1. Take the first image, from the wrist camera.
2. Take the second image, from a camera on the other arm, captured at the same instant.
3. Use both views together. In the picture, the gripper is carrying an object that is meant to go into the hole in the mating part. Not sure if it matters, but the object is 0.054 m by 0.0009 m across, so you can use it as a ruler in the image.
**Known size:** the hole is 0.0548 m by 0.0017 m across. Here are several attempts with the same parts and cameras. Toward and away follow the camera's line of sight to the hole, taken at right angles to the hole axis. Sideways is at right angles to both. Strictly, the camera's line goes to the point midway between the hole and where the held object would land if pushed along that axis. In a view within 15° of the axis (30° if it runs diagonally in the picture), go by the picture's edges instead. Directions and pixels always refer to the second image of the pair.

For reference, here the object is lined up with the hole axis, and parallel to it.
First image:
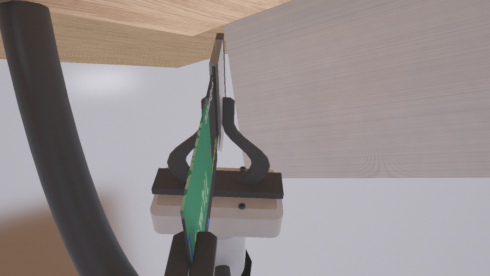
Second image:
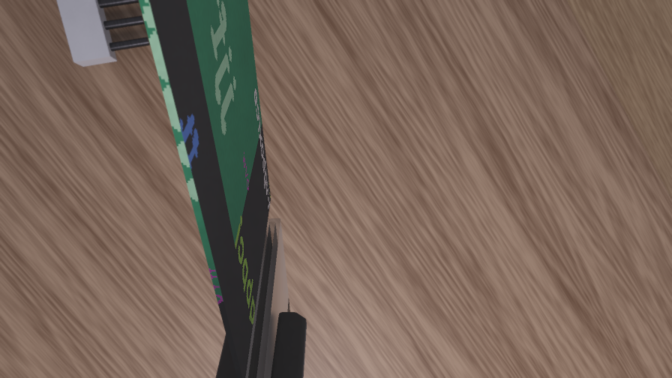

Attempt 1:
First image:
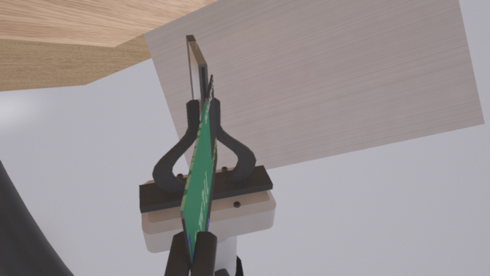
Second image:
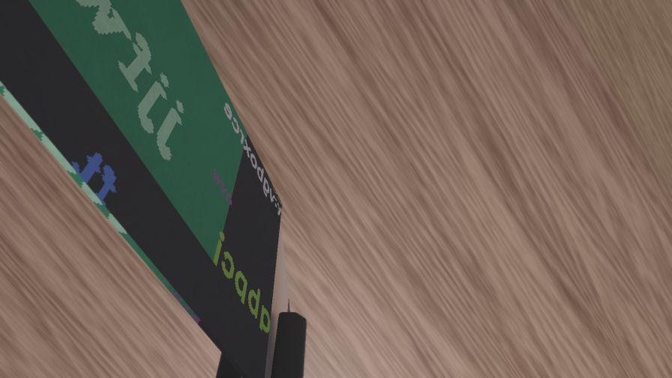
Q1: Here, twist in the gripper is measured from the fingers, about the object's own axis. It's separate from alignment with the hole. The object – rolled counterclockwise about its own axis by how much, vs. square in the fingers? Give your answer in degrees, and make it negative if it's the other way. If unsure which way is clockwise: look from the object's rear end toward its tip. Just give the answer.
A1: 0
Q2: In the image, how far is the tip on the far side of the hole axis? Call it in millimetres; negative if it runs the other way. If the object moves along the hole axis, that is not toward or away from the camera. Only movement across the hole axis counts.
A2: -1.3
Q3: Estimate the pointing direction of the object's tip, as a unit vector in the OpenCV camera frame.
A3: [0.29, 0.75, 0.60]

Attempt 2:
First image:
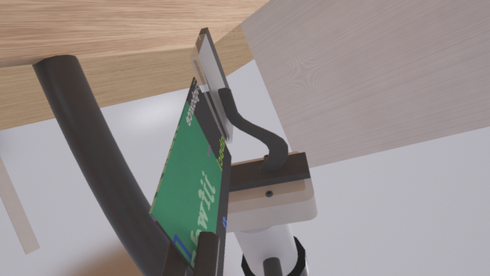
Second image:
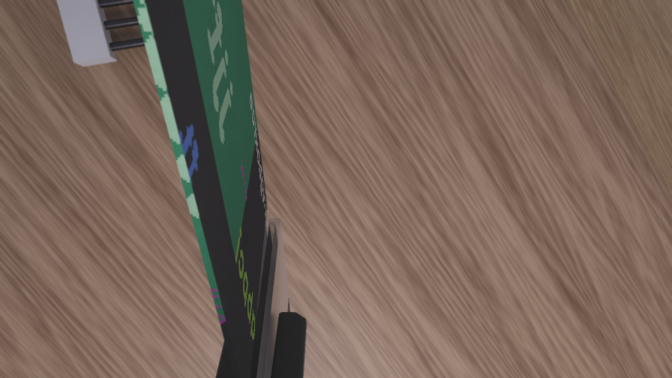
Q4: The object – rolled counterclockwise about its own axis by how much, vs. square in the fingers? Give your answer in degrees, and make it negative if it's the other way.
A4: 19
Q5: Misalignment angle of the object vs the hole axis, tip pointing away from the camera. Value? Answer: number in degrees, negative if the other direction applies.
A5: 0
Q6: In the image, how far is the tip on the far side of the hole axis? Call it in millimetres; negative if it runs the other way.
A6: -4.2
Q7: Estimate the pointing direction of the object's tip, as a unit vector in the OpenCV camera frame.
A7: [0.00, 0.79, 0.61]

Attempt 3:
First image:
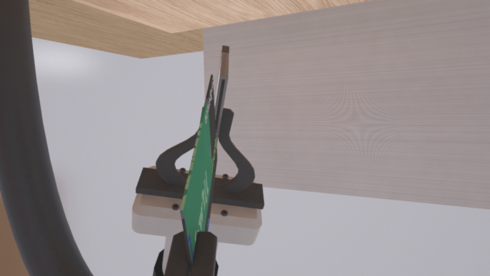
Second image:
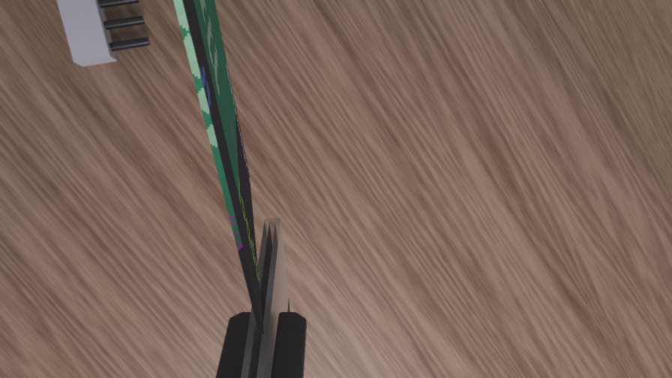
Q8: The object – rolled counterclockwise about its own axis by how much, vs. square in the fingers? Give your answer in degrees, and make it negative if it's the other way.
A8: 0
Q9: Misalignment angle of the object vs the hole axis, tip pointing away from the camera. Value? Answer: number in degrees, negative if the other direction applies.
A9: 0
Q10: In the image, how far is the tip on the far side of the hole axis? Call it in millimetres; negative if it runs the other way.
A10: 8.5
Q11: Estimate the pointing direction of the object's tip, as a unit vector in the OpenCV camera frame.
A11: [0.04, 0.78, 0.62]

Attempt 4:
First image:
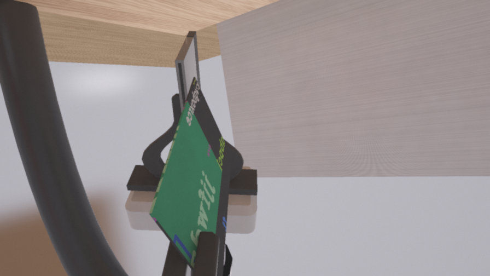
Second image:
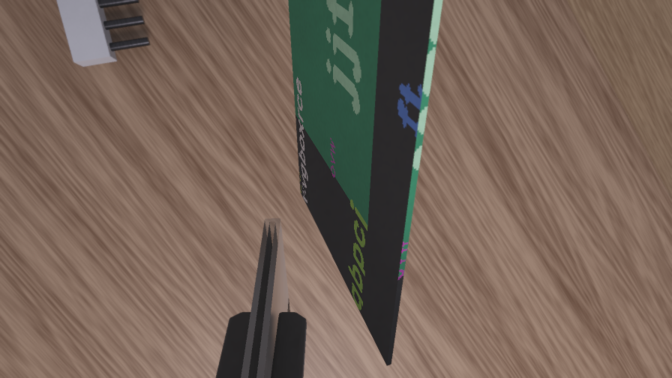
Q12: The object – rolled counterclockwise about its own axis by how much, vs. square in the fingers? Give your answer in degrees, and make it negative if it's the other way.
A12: 19
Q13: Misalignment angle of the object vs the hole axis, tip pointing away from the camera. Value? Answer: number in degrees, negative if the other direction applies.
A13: 0
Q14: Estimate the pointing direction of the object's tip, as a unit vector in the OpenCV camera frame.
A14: [0.00, 0.79, 0.61]

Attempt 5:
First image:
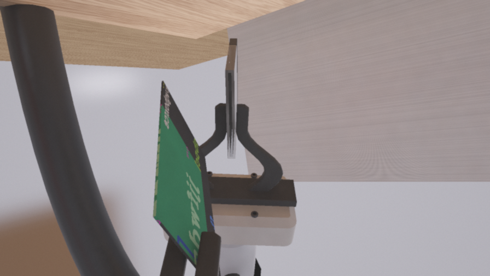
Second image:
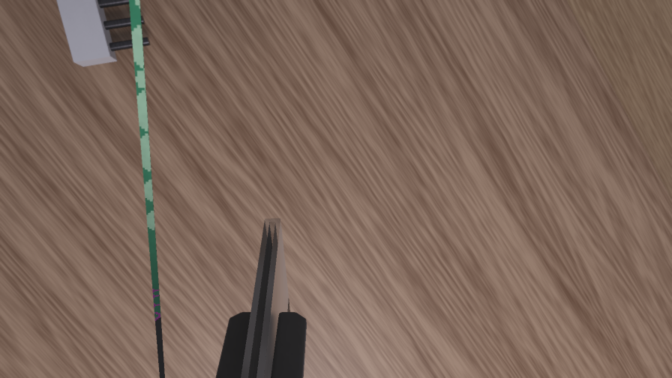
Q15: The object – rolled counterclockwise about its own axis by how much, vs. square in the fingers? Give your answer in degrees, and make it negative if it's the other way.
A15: 19
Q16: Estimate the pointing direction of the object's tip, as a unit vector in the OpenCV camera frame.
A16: [-0.19, 0.79, 0.58]
